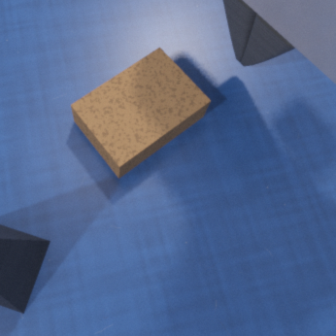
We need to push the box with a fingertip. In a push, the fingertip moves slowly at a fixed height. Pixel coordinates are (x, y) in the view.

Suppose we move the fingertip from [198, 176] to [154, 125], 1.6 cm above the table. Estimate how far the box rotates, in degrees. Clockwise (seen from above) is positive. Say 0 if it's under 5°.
0
